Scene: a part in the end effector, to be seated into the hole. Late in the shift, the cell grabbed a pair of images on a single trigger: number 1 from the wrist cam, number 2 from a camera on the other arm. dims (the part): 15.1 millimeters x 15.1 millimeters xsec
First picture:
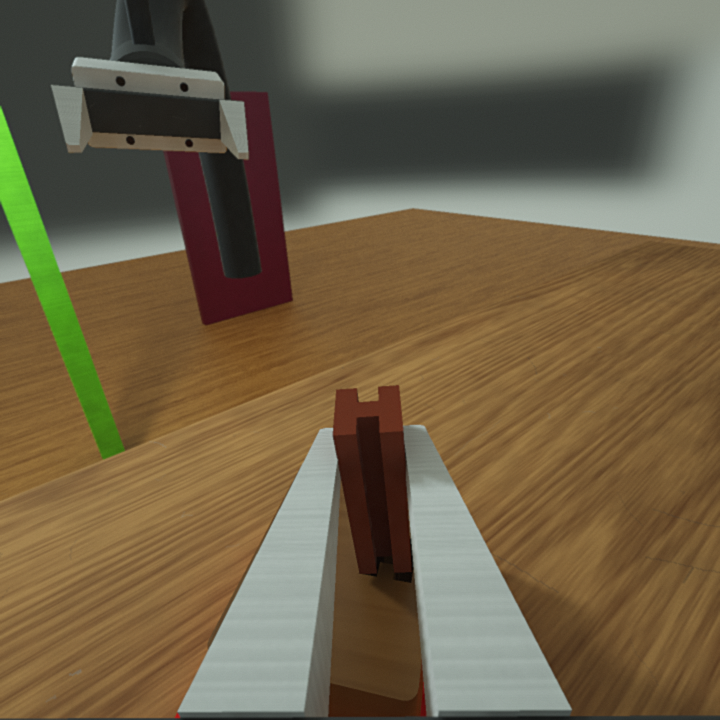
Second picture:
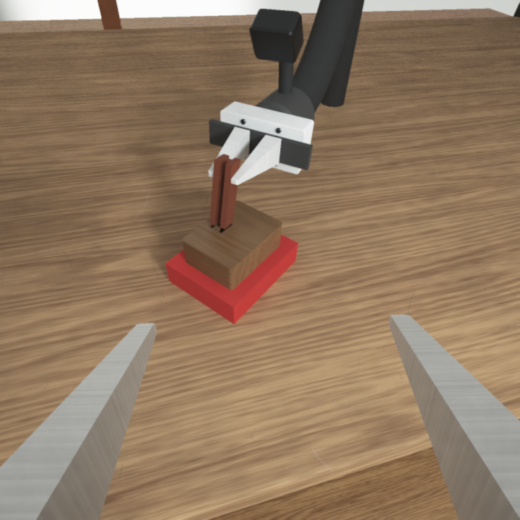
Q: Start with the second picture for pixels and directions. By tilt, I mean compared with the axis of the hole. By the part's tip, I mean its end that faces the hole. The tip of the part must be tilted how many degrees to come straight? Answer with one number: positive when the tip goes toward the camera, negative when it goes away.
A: -7°
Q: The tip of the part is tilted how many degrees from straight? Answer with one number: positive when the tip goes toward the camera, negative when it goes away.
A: +7°
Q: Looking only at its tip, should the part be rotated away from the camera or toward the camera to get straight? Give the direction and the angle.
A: Away from the camera, 7°
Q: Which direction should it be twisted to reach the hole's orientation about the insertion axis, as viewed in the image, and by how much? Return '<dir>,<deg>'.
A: clockwise,12
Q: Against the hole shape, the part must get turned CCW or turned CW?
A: CW
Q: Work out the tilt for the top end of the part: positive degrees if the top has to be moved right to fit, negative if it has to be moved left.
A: -7°
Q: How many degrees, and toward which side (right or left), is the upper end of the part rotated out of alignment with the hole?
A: 7° to the right
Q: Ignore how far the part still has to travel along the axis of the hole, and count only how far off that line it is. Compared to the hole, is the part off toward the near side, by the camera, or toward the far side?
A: Toward the near side, 0.7 mm.
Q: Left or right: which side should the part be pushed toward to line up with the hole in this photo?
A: left
